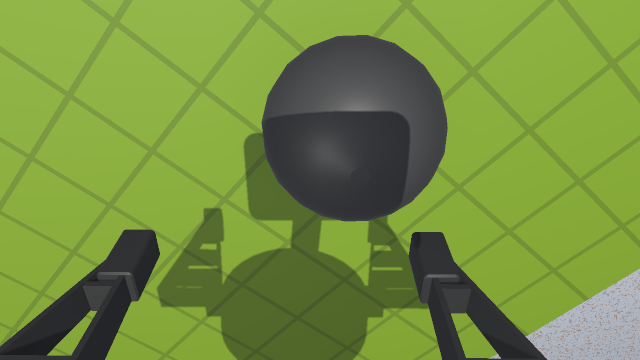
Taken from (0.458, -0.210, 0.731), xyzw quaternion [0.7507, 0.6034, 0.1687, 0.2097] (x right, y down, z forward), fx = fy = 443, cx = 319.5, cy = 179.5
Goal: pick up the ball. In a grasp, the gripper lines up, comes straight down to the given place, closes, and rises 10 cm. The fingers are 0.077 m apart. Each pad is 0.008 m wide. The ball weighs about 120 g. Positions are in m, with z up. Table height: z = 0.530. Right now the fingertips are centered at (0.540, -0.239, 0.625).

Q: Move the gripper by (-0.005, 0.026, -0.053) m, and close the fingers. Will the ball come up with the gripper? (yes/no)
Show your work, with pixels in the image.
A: Open fingertips: (257, 137) and (451, 138)
Their height above the table: 0.042 m
Way in: clear.
The fingers overlap it by 0.031 m from their tips.
Width at the pads: 0.071 m
Once gripped, the pads press on it about 10° from head-on.
Weight: about 120 g
Center of mass: (353, 130), 0.001 m horizontally from the middle of where it's gripped
The pads can hold that.
Answer: yes

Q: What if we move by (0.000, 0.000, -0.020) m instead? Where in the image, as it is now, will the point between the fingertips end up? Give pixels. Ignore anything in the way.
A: (288, 207)

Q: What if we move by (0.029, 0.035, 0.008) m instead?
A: (412, 310)

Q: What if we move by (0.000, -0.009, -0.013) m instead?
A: (260, 223)

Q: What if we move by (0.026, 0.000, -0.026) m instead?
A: (306, 253)
